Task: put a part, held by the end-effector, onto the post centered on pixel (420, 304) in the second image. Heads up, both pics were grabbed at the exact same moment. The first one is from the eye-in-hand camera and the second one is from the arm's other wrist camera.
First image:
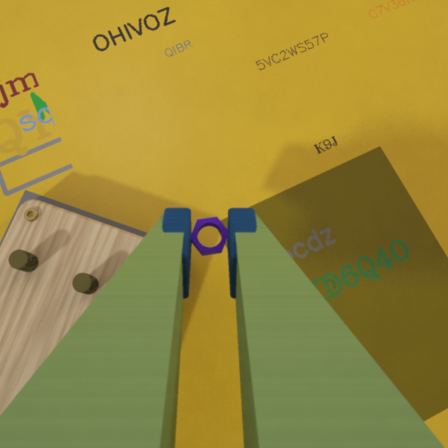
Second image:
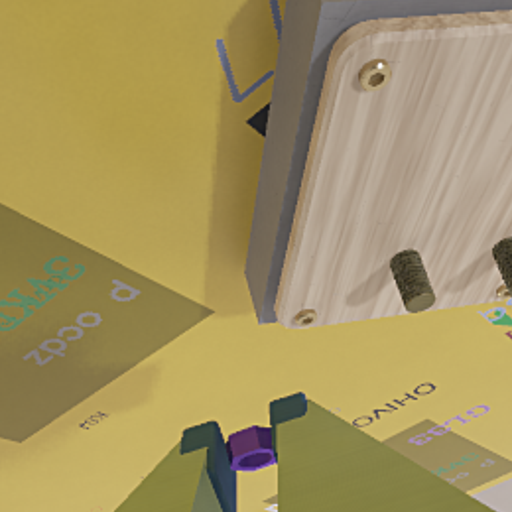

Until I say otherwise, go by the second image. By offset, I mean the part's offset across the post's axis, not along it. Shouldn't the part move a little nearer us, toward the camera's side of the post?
Yes
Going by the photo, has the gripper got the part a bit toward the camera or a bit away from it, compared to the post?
A bit away from the camera, 11.6 mm.
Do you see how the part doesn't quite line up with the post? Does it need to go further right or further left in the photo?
It needs to go further right.
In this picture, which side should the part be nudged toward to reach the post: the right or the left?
It should be nudged toward the right.
